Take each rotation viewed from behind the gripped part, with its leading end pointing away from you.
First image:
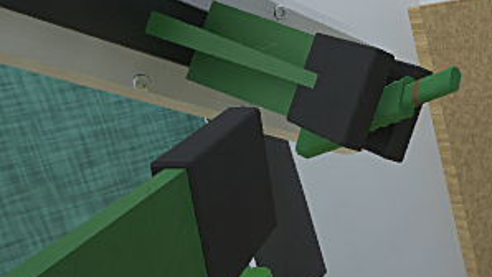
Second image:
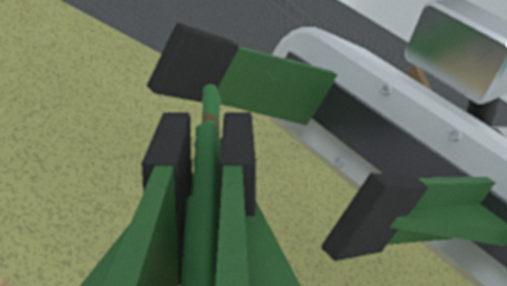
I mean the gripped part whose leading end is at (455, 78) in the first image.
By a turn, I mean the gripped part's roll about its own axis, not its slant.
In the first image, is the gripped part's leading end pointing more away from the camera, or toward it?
Toward
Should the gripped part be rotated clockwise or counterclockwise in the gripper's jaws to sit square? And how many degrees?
Clockwise, 12.5 degrees
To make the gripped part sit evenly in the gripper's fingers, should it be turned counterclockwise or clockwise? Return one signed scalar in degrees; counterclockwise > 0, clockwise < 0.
-12.5
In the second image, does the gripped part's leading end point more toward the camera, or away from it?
Away
